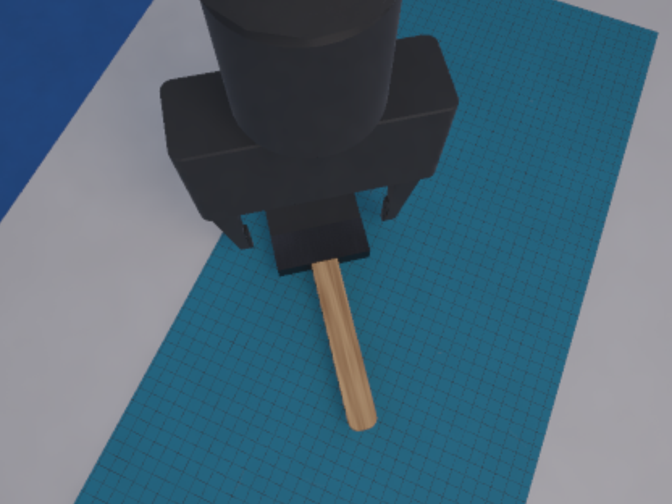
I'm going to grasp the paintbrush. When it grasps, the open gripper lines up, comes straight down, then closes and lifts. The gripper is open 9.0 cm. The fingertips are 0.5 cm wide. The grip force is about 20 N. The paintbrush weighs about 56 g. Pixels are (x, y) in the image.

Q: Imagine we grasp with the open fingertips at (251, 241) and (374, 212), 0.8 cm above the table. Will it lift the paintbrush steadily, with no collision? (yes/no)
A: yes
